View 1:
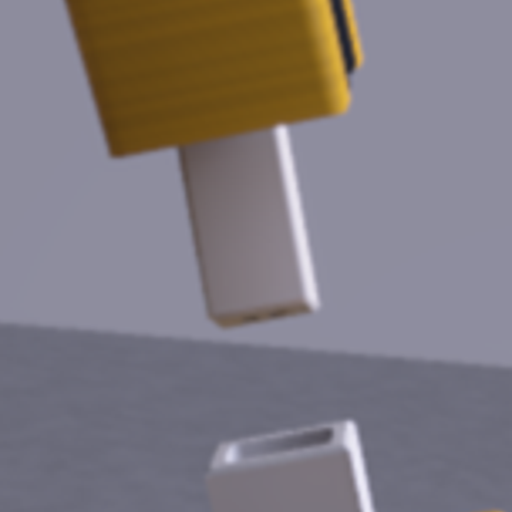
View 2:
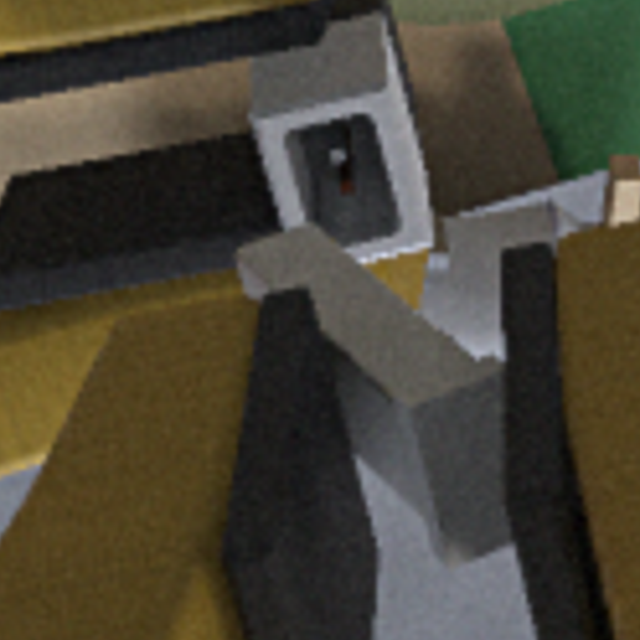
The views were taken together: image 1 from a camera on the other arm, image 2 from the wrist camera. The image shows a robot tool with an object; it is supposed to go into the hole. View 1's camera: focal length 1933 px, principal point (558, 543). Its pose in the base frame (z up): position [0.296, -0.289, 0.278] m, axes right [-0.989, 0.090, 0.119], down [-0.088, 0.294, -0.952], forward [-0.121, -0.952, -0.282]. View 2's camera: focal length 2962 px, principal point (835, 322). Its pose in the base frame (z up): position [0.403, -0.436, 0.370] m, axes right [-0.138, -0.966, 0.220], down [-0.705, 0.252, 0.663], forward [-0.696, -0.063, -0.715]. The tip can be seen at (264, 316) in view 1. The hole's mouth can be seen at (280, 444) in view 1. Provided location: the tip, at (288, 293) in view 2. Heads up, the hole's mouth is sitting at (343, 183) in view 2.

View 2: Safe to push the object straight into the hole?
No. Swing the object's rear end 20° left and 5° away from the camera, pivoting on its tip. Shift the object 3 mm right and 2 mm toward the camera. Then push it straight in.
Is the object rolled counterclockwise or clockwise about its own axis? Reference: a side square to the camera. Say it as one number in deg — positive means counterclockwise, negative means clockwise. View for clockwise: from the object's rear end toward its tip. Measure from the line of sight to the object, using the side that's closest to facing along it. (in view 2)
-29
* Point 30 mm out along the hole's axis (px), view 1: (185, 10)
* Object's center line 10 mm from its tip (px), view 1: (238, 171)
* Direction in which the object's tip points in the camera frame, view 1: [0.18, 0.98, -0.04]
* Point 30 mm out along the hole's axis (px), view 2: (360, 444)
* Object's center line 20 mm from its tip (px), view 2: (437, 430)
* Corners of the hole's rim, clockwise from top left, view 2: (279, 131), (371, 110), (405, 233), (315, 254)
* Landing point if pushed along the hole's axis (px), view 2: (287, 217)
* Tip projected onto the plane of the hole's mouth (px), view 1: (294, 453)
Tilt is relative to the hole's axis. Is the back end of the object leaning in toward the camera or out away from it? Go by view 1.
away
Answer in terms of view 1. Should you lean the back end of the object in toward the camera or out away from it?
toward
